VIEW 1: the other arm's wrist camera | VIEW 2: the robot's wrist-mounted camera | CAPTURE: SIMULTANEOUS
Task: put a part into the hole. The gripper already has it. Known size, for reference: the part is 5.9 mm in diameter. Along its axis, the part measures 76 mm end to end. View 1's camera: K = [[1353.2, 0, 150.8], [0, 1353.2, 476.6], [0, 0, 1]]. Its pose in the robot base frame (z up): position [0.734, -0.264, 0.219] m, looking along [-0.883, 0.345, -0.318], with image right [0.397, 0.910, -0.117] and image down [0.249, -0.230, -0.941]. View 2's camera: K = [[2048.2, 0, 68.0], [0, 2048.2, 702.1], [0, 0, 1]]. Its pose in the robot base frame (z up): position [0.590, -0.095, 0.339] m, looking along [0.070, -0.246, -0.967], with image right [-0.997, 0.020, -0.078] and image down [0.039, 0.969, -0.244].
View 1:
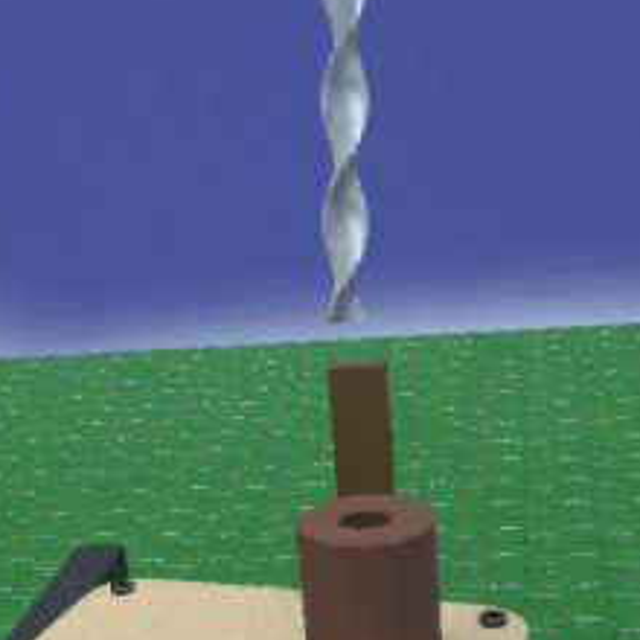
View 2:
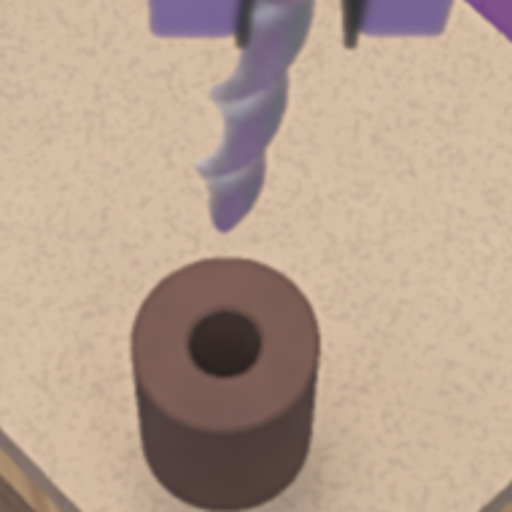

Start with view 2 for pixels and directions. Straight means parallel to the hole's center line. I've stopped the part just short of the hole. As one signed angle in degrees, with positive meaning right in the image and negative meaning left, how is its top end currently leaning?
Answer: 5°
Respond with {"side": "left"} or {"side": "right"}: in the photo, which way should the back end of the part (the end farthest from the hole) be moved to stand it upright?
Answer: {"side": "left"}
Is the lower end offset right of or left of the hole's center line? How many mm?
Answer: 0.1 mm left
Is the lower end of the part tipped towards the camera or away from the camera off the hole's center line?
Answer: away
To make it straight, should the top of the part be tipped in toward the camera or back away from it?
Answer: It should be tipped 8 degrees back away from the camera.
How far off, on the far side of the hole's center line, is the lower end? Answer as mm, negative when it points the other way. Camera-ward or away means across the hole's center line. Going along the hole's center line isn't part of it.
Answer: 0.9
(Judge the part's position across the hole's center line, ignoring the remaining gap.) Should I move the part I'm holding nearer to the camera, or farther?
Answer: I should move it nearer.
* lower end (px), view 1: (344, 321)
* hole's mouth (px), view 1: (364, 517)
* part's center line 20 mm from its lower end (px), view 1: (344, 159)
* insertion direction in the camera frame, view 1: [0.12, 0.94, 0.32]
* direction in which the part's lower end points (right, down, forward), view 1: [0.03, 0.98, 0.19]
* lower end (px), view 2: (223, 200)
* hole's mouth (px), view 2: (224, 342)
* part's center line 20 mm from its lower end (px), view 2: (246, 105)
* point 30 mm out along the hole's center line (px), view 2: (223, 192)
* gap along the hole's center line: 26.9 mm
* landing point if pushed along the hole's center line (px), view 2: (224, 333)
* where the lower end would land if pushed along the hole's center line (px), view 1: (358, 519)
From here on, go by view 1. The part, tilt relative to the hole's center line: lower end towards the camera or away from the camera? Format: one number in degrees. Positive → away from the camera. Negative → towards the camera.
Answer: -8
